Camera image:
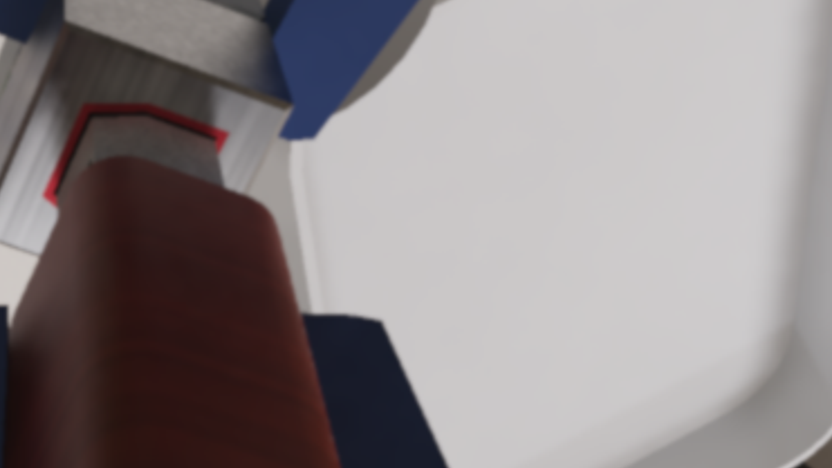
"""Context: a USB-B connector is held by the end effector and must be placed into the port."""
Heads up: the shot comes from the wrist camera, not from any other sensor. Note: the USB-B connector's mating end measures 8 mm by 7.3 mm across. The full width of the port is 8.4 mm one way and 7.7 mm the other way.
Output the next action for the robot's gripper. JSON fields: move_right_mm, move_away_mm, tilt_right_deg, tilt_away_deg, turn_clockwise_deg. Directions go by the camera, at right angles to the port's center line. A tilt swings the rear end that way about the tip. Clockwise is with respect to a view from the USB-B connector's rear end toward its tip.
{"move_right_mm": -0.1, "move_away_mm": 0.1, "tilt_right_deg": 0, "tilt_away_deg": 0, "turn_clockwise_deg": 0}
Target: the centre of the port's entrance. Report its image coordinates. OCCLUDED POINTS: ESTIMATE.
(129, 174)
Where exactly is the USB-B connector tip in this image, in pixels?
(131, 175)
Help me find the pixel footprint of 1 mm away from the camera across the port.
14.9
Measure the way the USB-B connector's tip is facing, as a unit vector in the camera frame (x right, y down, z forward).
[0.02, -0.50, 0.86]
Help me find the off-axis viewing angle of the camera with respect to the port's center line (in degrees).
27
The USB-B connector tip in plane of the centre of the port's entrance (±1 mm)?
Yes
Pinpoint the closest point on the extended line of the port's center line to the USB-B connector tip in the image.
(130, 177)
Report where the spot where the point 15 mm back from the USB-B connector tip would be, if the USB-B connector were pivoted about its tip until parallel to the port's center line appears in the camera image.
(143, 310)
